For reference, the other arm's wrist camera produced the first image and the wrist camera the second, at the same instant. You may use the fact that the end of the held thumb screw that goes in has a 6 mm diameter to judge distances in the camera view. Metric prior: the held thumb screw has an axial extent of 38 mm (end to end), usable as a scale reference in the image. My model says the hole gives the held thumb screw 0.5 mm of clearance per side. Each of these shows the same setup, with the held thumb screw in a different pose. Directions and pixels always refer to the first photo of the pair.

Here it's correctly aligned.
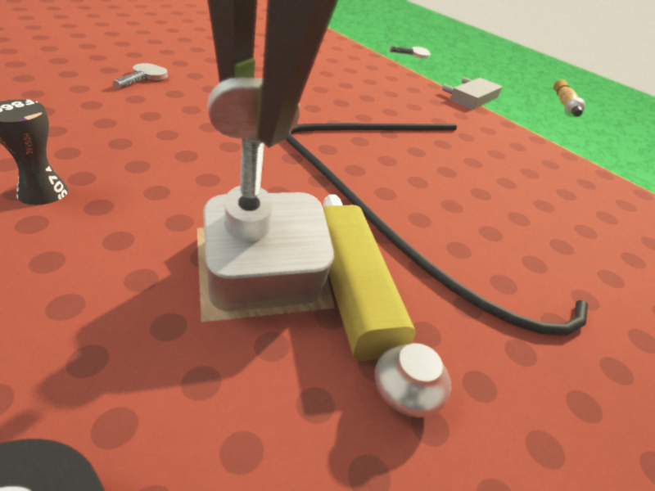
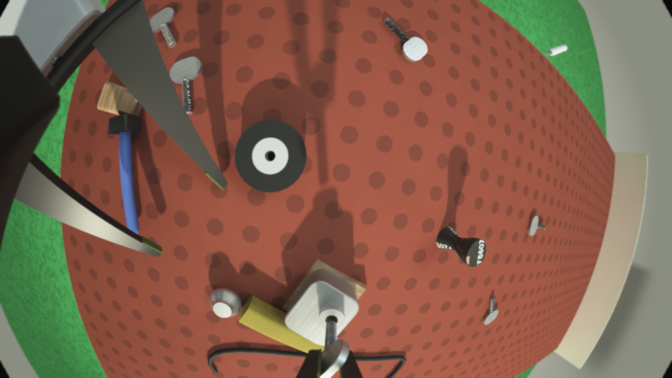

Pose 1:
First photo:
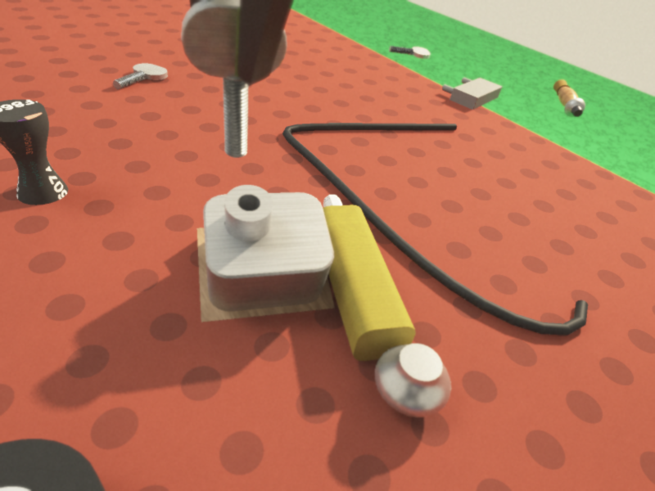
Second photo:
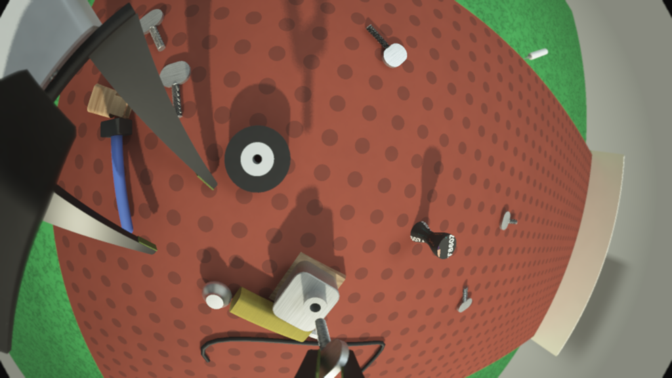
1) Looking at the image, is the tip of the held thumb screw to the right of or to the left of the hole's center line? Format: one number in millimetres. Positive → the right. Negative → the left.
-4

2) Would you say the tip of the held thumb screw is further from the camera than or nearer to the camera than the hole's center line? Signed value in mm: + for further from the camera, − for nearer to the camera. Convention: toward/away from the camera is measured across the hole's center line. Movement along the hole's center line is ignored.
-1

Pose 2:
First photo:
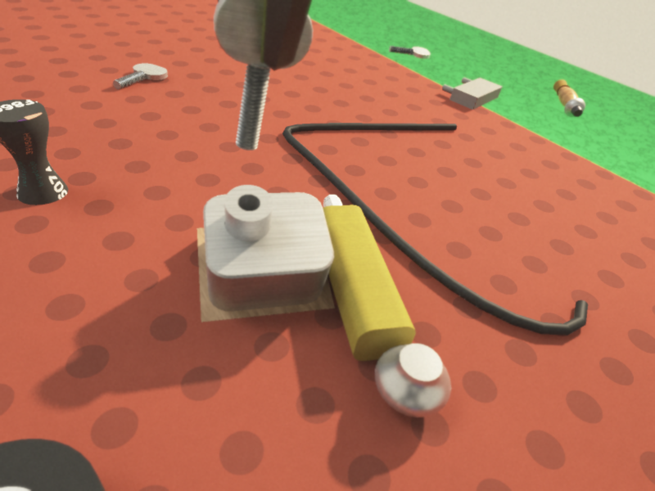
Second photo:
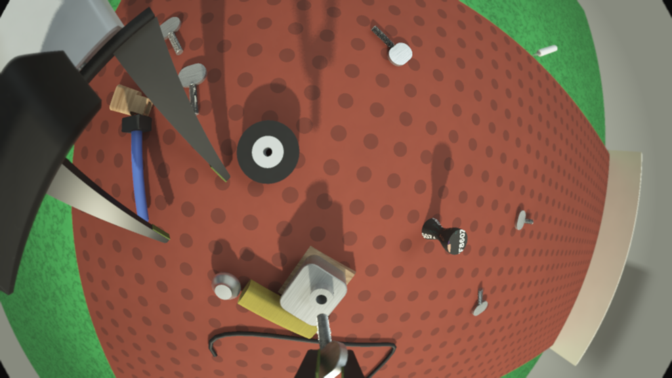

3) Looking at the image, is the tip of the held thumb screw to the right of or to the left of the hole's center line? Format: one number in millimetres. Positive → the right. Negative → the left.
-2

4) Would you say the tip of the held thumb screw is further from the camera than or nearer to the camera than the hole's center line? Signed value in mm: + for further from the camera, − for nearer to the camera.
1
